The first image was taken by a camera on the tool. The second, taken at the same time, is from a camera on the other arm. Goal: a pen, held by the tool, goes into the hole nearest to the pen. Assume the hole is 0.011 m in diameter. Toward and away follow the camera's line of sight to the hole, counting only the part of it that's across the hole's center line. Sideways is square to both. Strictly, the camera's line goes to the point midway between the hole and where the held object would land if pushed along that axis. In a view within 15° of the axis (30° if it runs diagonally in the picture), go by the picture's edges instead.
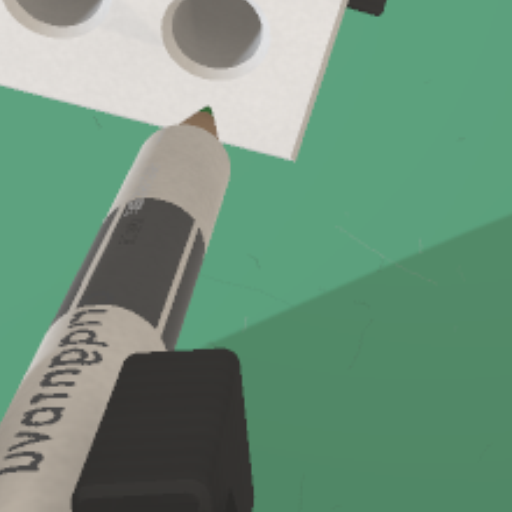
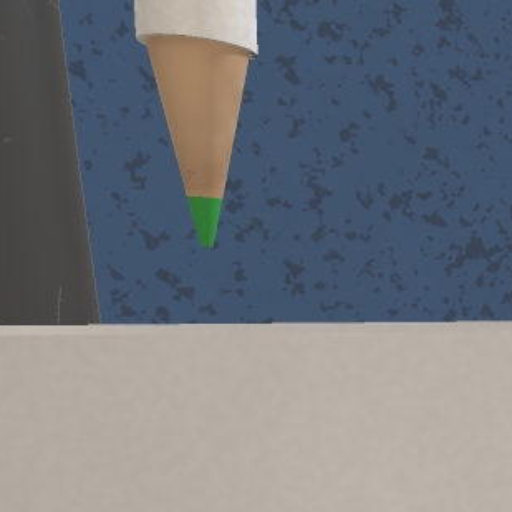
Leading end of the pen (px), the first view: [207, 110]
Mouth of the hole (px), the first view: [216, 33]
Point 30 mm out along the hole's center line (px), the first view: [178, 172]
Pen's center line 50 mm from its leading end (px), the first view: [121, 320]
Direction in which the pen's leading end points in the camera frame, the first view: [-0.04, -0.32, 0.95]
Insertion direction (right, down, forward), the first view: [-0.03, -0.51, 0.86]
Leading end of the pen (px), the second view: [206, 246]
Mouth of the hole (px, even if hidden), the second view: [197, 356]
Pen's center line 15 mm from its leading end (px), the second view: [199, 77]
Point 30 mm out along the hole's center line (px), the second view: [199, 23]
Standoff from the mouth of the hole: 10.8 mm
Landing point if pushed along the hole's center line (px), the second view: [206, 361]
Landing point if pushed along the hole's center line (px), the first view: [219, 64]

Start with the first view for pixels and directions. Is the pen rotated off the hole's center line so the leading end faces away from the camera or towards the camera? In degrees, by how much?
Away, 11°

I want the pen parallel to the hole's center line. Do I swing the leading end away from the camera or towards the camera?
Towards

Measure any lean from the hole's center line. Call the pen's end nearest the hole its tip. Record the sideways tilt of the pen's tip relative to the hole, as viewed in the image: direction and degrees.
Right, 3°

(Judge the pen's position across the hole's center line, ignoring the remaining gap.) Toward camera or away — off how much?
4.0 mm away from the camera.

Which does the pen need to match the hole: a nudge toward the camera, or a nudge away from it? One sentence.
It needs a nudge toward the camera.

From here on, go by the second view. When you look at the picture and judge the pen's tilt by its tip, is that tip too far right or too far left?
The tip is too far right.

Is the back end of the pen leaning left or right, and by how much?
Left, 3°

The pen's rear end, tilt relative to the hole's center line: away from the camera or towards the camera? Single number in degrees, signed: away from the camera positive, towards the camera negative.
-11

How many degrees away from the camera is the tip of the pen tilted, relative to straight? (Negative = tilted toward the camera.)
11°
